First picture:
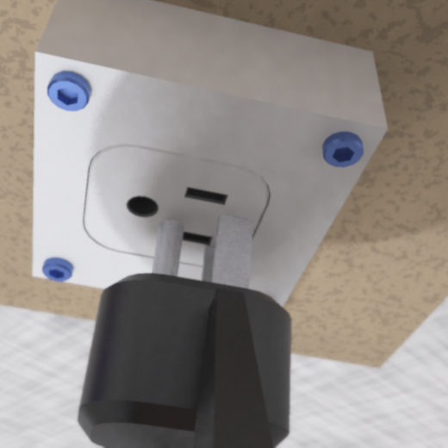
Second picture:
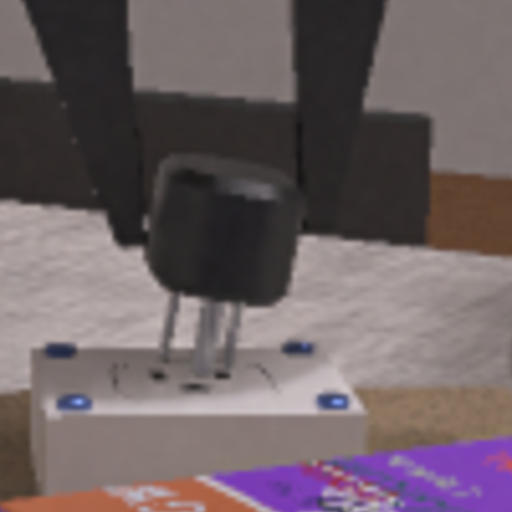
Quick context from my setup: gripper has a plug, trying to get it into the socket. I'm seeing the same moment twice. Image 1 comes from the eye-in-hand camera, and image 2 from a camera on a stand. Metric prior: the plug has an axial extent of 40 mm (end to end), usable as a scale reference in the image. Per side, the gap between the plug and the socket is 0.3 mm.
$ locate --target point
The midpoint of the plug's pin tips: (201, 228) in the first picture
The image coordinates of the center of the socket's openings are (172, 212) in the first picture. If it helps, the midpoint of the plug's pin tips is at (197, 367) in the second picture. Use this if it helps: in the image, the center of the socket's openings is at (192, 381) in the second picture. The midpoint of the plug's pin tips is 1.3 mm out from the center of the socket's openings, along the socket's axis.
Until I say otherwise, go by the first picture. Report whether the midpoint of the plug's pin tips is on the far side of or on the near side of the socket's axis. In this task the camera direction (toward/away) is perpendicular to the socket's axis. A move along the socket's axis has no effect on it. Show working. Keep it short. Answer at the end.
The first picture: leading end at (201, 228), socket at (172, 212)
The second picture: leading end at (197, 367), socket at (192, 381)
Let g be the gap along the axis, d the offset away from the first picture's camera, and s the offset to the right in the first picture
s ≈ 5.9 mm
In the first picture it looks 2.4 mm out along the axis: 0.76 g + 0.65 d - 0.02 s = 2.4
In the second picture it looks 0.9 mm across the axis (right is positive): 0.97 d - 0.23 s = 0.9
Solving: g = 1.3 mm, d = 2.3 mm
Final answer: Far side
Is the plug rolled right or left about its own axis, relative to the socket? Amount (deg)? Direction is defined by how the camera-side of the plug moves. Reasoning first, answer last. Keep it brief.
Across its leading end, its midline runs from (159, 221) to (242, 236)
Matched to the socket, that would run from (159, 221) to (242, 236)
So it's rolled about 0°
Final answer: 0°
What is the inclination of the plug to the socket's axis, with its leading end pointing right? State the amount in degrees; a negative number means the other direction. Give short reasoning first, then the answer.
Leading end at (201, 228)
30 mm back along its center line: (185, 383)
If it were straight, that would be at (189, 372)
The difference has a component of 2.2 px left
At about 6.1 px/mm, that's 2.2 / 6.1 = 0.4 mm
Its tail end leans asin(0.4 / 30) = 1° that way, so its leading end points right
Final answer: 1
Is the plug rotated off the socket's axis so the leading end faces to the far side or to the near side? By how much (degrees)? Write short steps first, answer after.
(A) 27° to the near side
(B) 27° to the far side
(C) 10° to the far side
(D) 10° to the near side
If it were straight, the plug would be seen about 50° from end-on
It's seen about 60° from end-on
Its tail end leans 60 - 50 = 10° to the far side, so its leading end points to the near side
Final answer: D
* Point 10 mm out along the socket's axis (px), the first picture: (167, 254)
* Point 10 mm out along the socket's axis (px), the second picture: (193, 331)
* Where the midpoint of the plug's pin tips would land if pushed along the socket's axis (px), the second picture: (197, 374)
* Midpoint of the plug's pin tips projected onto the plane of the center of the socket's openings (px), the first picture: (202, 223)
